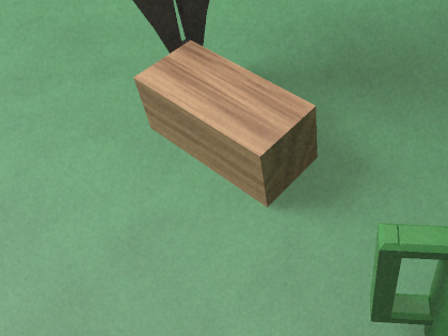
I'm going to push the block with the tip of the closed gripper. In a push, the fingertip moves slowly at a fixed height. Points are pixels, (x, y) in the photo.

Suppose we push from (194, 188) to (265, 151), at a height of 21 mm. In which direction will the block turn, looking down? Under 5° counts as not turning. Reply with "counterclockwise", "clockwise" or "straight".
counterclockwise
